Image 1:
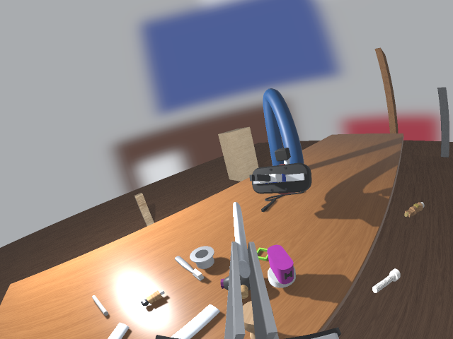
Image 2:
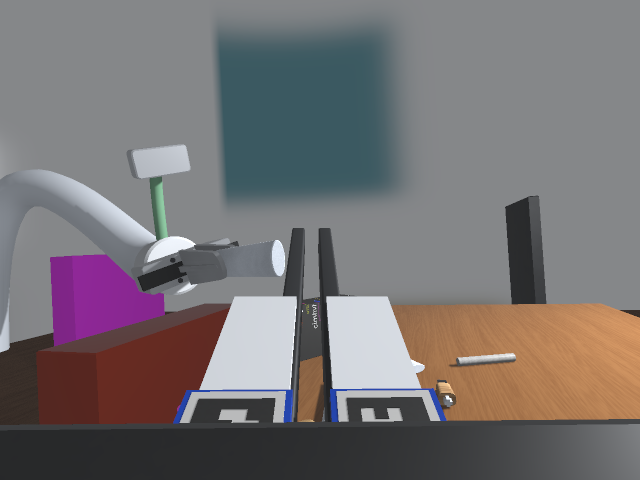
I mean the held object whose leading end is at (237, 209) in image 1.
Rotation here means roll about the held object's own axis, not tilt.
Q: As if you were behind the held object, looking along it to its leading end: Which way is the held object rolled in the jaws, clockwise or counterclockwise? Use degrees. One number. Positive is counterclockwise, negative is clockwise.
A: 17

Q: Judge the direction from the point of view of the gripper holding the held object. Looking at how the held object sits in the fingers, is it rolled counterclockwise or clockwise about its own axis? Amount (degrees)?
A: Counterclockwise, 17 degrees

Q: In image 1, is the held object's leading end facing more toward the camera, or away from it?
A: Away

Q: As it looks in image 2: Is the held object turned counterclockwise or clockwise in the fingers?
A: Clockwise
